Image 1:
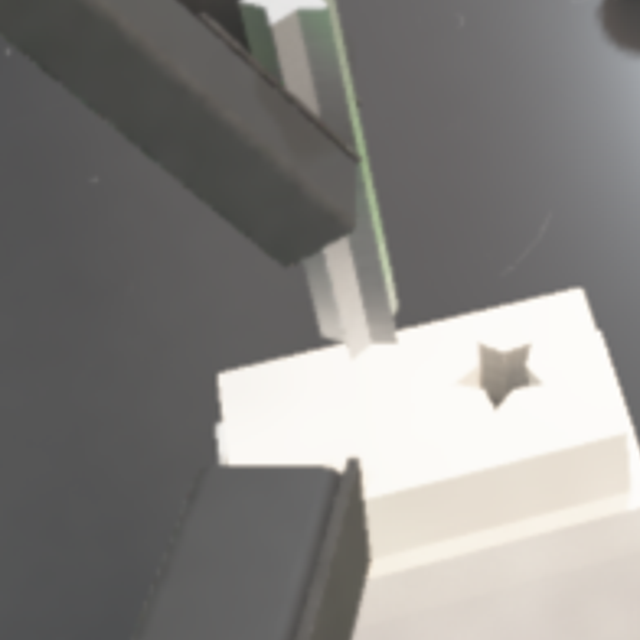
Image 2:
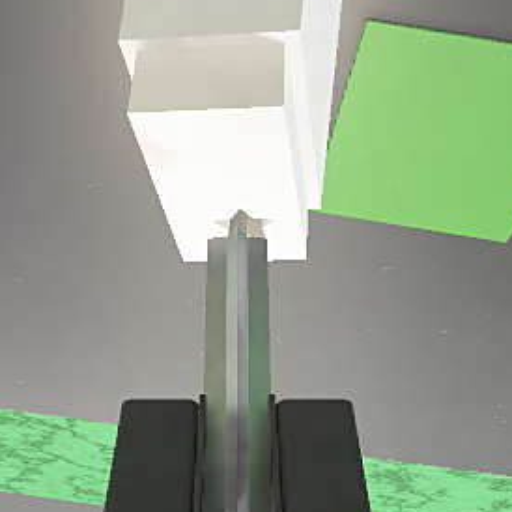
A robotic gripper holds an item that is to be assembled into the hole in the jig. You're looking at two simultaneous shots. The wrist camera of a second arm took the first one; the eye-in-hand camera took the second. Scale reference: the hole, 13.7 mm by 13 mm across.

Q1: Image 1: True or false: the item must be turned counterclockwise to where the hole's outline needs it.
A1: True
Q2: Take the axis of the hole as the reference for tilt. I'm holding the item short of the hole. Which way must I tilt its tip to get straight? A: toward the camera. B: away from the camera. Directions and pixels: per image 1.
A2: B
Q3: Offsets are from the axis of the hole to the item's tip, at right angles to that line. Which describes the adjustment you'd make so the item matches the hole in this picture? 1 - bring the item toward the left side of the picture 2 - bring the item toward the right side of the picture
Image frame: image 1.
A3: 2
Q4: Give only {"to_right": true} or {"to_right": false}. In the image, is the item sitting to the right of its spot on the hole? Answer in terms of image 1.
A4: {"to_right": false}
